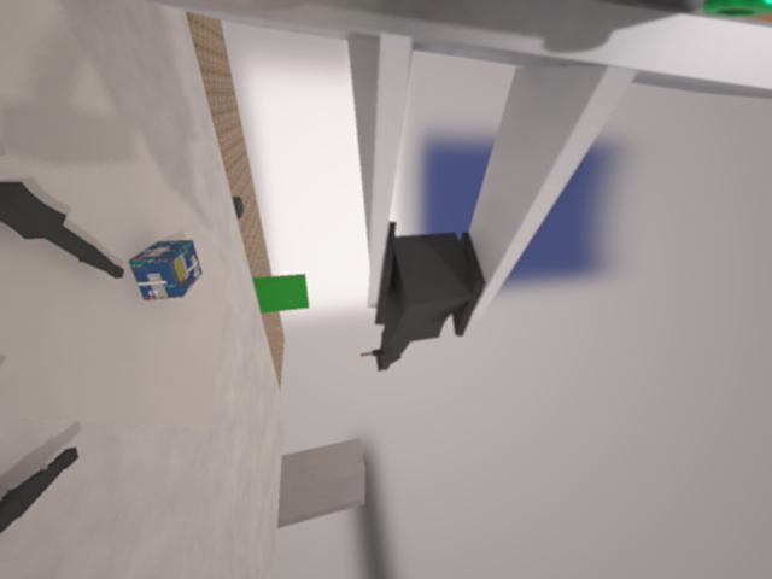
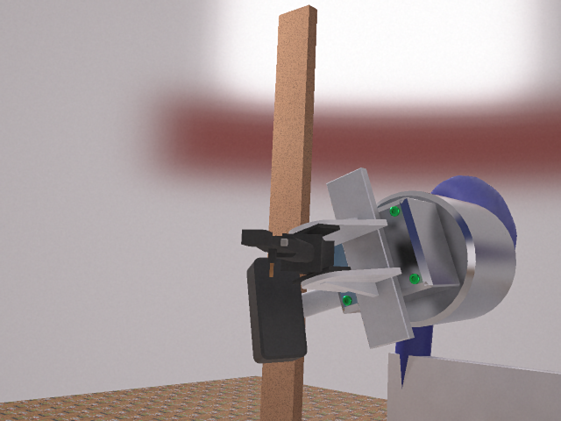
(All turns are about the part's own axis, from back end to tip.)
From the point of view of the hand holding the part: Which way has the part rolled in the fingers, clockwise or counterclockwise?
Counterclockwise

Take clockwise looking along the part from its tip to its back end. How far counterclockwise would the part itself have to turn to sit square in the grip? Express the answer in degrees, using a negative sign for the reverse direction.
18

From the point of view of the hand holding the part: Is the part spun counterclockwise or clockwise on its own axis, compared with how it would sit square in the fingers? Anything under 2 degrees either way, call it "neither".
Counterclockwise
